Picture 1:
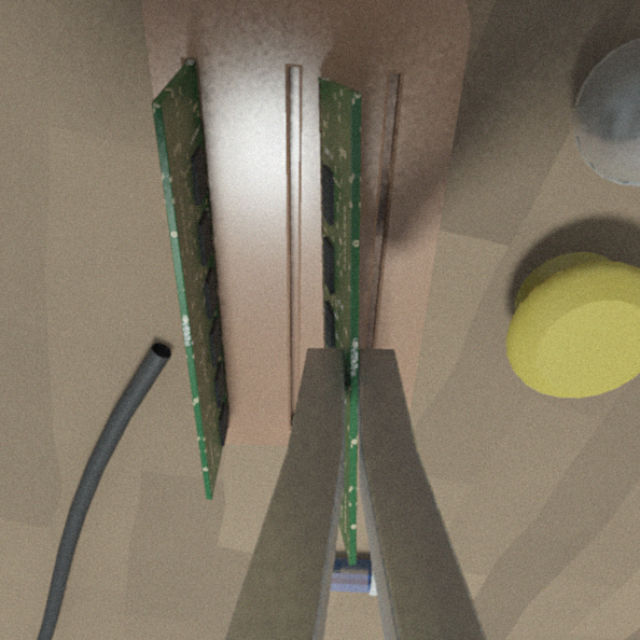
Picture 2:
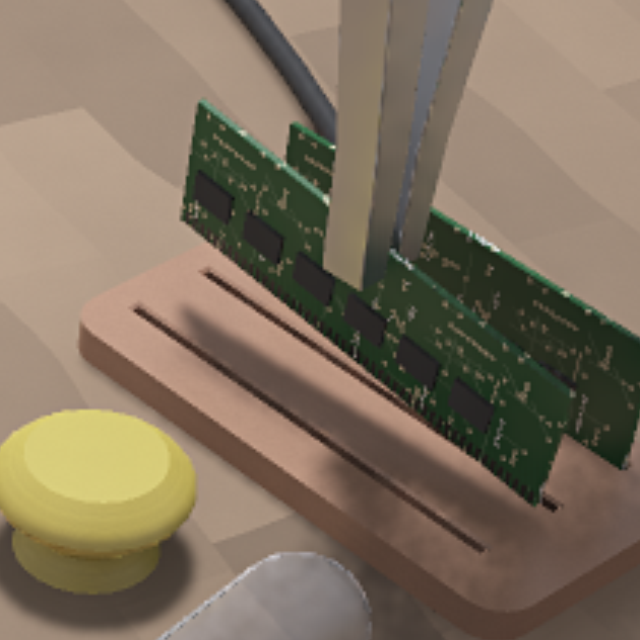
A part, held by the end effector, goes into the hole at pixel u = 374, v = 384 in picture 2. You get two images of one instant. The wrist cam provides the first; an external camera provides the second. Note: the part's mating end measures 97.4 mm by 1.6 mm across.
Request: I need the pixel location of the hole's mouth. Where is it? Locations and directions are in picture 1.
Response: (293, 284)
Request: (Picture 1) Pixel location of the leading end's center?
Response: (326, 308)
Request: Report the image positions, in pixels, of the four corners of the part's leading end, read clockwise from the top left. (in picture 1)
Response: (318, 91), (326, 91), (331, 465), (325, 465)
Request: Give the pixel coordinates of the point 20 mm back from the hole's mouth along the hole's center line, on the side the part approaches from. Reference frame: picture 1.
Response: (288, 330)
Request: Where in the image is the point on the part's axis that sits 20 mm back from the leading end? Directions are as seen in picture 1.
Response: (340, 345)
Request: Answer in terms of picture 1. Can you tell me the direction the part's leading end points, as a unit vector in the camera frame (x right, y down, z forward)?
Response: [-0.20, -0.50, 0.85]
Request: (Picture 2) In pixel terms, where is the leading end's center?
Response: (354, 357)
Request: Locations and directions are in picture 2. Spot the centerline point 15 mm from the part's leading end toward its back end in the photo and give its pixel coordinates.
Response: (366, 309)
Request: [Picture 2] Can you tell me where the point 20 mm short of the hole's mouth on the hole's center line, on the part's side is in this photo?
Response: (389, 303)
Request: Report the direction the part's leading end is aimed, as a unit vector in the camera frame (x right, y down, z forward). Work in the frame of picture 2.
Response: [0.01, 0.47, 0.88]
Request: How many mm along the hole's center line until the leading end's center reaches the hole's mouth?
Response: 11 mm
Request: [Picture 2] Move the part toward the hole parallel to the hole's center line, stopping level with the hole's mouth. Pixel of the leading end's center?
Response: (346, 400)
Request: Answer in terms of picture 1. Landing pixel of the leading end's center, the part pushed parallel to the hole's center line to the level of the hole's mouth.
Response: (326, 285)
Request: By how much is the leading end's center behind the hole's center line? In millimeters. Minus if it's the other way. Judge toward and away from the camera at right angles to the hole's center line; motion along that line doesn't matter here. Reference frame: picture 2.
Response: -7
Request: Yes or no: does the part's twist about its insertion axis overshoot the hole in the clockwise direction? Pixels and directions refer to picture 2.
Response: No
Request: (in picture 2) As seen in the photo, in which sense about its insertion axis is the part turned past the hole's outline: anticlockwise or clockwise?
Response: anticlockwise
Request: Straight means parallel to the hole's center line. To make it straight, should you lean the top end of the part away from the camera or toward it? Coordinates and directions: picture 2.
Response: away
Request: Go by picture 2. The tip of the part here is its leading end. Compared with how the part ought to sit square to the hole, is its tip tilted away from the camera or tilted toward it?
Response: Away from the camera
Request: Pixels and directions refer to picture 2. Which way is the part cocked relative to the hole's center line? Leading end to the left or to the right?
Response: Left
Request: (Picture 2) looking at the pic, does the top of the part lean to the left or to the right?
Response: right
